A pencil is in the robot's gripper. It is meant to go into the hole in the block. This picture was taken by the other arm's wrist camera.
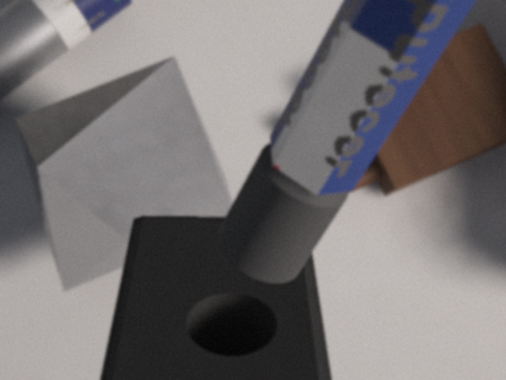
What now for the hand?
Swing the pencil's rear end 22° left and 5° away from the camera, pivoting on its leading end. Shift the pencil 2.0 mm left. Then slide it straight in.
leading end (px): (255, 255)
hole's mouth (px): (231, 322)
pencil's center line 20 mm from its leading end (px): (363, 73)
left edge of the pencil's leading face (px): (224, 245)
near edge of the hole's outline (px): (230, 356)
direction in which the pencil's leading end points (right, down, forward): [-0.39, 0.77, 0.51]
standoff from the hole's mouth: 7.7 mm
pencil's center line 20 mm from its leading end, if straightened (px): (263, 42)
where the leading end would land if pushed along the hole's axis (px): (253, 322)
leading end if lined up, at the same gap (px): (233, 256)
